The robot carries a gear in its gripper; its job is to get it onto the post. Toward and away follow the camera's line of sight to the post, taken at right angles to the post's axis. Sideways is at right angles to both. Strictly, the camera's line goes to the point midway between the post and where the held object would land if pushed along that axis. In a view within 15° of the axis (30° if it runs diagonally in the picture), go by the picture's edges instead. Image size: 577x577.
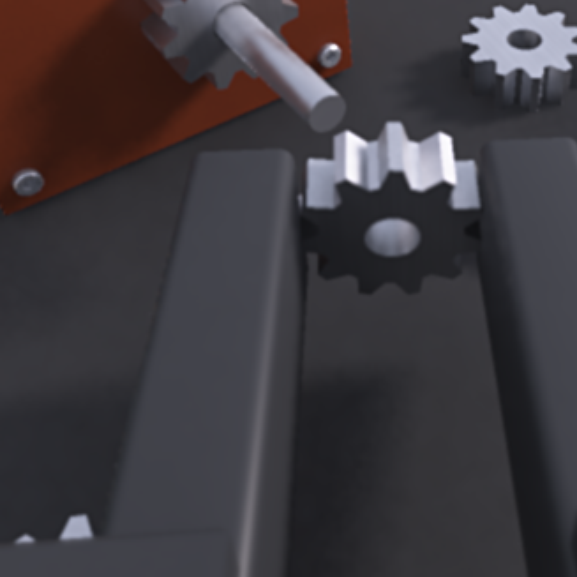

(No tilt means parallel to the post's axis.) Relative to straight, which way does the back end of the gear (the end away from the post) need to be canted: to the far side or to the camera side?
Far side

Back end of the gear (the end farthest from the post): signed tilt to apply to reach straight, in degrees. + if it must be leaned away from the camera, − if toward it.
17°

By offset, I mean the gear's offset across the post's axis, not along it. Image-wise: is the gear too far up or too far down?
Too far down

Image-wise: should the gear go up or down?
Up

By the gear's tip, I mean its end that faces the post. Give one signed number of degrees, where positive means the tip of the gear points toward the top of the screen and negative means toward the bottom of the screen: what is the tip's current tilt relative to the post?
29

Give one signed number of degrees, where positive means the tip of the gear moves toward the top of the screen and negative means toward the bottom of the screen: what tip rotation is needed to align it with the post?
-29

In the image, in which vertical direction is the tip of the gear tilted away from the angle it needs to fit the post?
Up
